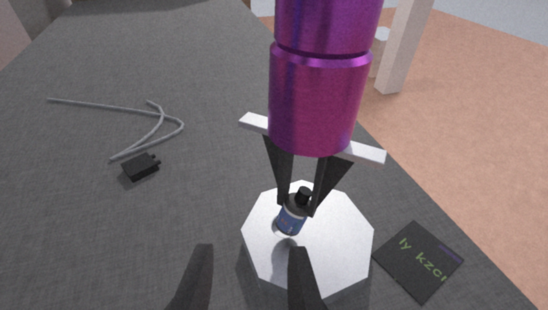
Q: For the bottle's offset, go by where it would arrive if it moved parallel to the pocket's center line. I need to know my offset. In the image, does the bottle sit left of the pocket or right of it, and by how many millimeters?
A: Right of it, 2.4 mm

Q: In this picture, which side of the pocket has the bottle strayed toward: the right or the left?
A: It has strayed toward the right.

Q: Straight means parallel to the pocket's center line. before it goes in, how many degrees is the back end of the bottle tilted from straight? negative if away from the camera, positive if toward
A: -11°

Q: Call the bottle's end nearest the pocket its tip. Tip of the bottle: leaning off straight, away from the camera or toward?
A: Toward

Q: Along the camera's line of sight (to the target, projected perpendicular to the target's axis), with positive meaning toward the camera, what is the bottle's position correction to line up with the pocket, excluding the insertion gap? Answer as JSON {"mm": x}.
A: {"mm": -10.3}

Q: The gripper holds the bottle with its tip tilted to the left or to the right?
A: The tip is tilted to the left.

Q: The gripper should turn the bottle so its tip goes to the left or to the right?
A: So the tip goes to the right.
